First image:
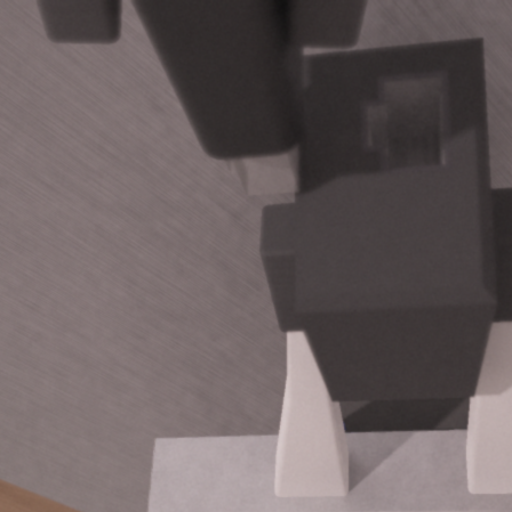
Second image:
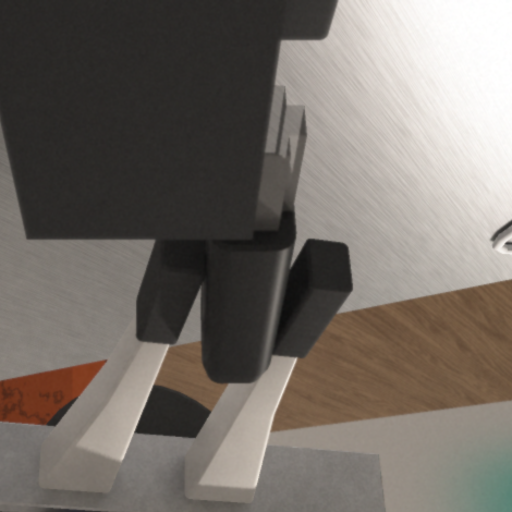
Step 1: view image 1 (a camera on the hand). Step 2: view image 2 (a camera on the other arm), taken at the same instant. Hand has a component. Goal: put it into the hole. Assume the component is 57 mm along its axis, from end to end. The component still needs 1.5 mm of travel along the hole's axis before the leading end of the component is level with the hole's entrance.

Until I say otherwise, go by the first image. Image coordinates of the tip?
(273, 152)

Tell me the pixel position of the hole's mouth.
(414, 122)

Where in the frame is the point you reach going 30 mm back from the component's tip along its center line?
(225, 7)

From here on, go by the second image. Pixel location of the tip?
(261, 118)

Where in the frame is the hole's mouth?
(116, 89)

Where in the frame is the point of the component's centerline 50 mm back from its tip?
(235, 328)

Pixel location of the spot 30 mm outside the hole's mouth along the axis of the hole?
(125, 237)

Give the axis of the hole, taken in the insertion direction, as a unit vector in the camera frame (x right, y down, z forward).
[0.00, -0.46, -0.89]

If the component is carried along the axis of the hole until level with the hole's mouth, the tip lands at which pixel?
(262, 110)

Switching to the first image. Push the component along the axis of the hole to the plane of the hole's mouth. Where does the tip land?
(274, 158)

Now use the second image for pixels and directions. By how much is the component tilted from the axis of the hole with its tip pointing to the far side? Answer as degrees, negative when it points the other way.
0

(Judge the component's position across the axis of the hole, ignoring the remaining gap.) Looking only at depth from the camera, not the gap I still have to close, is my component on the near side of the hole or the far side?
It's on the near side.

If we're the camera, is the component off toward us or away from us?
toward us

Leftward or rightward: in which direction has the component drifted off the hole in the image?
Rightward

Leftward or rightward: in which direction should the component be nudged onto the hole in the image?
Leftward

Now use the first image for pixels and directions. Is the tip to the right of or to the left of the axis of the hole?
Left

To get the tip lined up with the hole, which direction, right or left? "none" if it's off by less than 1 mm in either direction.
Right

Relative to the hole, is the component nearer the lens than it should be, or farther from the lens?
Nearer
